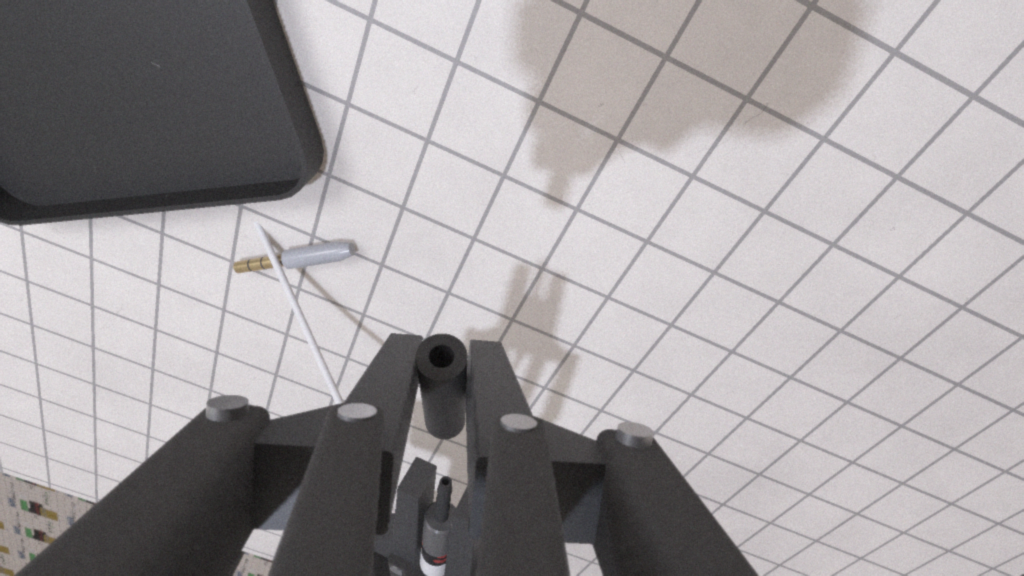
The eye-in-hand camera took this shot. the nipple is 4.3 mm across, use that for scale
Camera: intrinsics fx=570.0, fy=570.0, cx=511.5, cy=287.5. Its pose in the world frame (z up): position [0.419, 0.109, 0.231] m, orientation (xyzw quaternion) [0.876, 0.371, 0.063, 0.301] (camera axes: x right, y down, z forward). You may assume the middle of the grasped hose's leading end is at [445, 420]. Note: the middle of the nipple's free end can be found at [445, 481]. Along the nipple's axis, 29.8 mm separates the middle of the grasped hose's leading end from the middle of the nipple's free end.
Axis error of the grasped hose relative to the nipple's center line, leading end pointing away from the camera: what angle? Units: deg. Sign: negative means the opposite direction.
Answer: +14

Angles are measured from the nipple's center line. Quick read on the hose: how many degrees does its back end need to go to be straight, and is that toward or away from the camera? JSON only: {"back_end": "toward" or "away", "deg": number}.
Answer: {"back_end": "away", "deg": 14}

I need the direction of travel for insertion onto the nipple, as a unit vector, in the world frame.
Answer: [0.57, -0.81, -0.13]

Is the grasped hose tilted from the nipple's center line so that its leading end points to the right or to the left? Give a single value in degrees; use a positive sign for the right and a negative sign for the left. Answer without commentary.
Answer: +3

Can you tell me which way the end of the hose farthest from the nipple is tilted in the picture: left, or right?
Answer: Left

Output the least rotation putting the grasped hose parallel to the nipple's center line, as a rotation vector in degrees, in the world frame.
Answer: [-12, -8, -1]
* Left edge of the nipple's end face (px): [439, 481]
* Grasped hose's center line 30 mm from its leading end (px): [442, 366]
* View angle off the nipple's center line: 27 degrees
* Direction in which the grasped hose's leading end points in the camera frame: [-0.08, 0.53, 0.84]
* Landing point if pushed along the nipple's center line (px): [438, 481]
